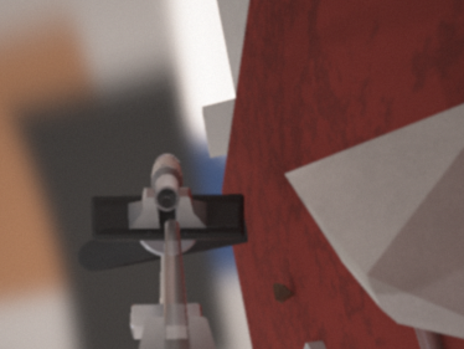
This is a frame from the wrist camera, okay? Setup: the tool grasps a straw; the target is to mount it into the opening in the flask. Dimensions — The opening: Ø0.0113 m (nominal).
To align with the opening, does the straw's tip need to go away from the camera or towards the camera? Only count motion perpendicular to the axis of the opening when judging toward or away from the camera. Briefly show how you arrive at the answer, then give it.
Leading end at (172, 225), opening at (167, 198)
Gap along the axis ≈ 11.2 mm
Pushed straight in, it lands at (171, 219)
Its miss has a component of 20.8 px away from the camera
Scale that way ≈ 1.72 px/mm
Offset = 20.8 / 1.72 = 12.1 mm
Answer: Towards
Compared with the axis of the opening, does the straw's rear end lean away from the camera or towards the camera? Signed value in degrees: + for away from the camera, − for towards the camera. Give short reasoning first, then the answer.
Leading end at (172, 225)
50 mm back along its center line: (173, 268)
If it were straight, that would be at (173, 266)
The difference has a component of 1.8 px away from the camera
At about 2.14 px/mm, that's 1.8 / 2.14 = 0.8 mm
Its rear end leans asin(0.8 / 50) = 1° that way, so its leading end points towards the camera
Answer: 1
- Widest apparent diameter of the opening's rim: 20 px
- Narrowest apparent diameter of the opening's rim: 20 px
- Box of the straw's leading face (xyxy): [164, 219, 179, 232]
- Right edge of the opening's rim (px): (177, 198)
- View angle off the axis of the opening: 15°
